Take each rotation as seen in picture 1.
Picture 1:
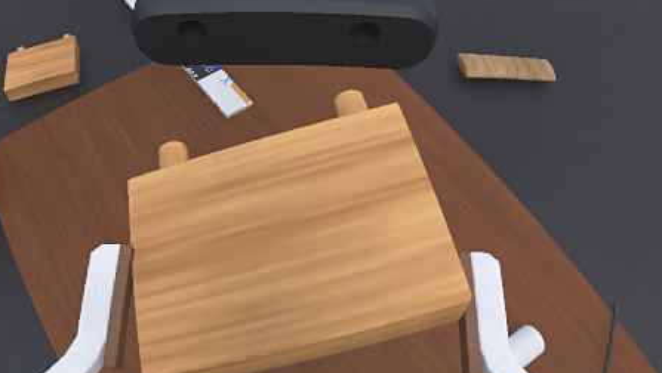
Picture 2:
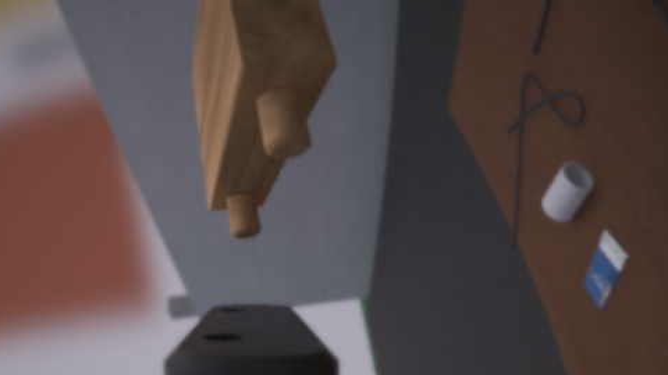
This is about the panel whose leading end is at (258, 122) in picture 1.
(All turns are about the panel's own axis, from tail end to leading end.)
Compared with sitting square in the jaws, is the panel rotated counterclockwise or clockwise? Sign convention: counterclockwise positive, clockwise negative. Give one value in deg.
11
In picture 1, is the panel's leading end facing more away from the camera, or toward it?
away
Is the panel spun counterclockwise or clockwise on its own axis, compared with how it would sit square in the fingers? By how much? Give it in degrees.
11° counterclockwise
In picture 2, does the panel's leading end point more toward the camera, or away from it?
toward
